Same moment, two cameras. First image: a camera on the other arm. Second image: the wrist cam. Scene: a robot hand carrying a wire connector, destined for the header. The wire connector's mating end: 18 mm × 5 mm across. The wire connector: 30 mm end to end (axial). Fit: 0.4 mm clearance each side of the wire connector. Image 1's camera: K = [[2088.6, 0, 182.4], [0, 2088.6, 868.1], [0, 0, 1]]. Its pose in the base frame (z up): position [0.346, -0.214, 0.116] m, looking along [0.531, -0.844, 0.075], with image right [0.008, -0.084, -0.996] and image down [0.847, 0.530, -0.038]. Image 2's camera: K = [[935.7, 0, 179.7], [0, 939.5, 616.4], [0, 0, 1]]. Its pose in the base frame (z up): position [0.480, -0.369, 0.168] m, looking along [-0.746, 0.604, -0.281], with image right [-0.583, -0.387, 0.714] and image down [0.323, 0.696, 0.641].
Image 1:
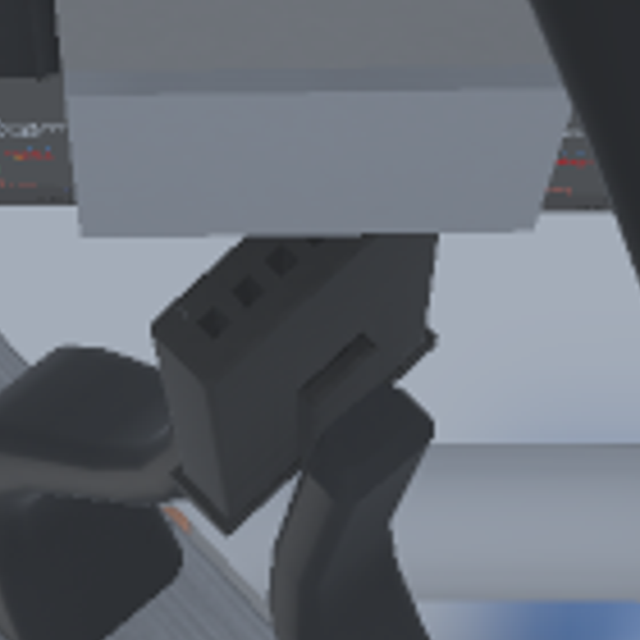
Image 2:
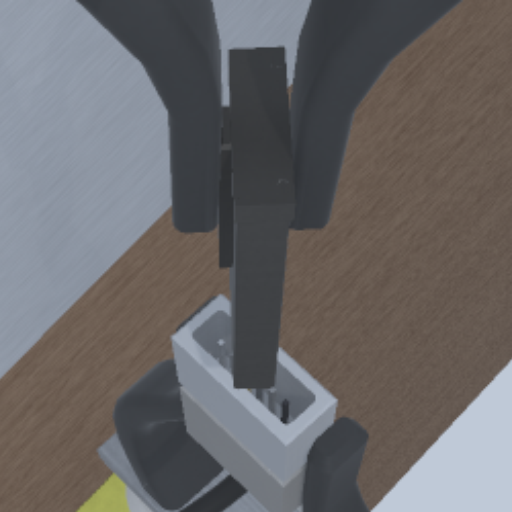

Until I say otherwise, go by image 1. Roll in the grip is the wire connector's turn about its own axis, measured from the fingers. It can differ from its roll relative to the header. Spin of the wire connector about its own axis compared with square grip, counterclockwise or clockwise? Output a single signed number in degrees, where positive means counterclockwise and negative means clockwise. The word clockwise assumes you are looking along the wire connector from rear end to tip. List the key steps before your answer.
Across its tip, its midline runs from (176, 357) to (420, 133)
Square in the fingers, that would run from (175, 356) to (421, 133)
So it's rolled about 0°
Answer: 0
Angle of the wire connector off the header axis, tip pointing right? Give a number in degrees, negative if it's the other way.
-3
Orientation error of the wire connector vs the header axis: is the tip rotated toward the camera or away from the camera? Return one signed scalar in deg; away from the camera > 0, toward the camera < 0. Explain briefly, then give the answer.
Tip at (298, 244)
20 mm back along its center line: (302, 367)
If it were straight, that would be at (283, 400)
The difference has a component of 33.2 px away from the camera
At about 14.68 px/mm, that's 33.2 / 14.68 = 2.3 mm
Its rear end leans asin(2.3 / 20) = 7° that way, so its tip points toward the camera
Answer: -7
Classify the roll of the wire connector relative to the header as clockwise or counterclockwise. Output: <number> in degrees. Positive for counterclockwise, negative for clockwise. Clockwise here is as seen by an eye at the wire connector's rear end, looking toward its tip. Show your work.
Across its tip, its midline runs from (176, 357) to (420, 133)
Matched to the header, that would run from (133, 252) to (466, 237)
So it's rolled about 42° clockwise
Answer: -42
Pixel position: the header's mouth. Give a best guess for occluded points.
(304, 153)
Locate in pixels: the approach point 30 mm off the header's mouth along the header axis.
(280, 404)
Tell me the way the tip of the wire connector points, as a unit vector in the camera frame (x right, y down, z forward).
[-0.07, -0.09, -0.99]
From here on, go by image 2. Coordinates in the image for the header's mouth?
(252, 366)
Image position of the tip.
(251, 327)
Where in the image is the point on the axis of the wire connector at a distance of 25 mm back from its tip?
(258, 163)
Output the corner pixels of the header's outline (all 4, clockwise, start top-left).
(189, 335), (220, 307), (318, 398), (286, 426)
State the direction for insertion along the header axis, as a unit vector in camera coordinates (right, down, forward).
[0.08, 0.24, 0.97]
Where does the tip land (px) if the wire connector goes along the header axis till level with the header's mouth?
(251, 365)
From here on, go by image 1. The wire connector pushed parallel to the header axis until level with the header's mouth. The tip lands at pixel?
(307, 153)
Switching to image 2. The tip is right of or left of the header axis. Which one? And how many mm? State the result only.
Left, 0.1 mm
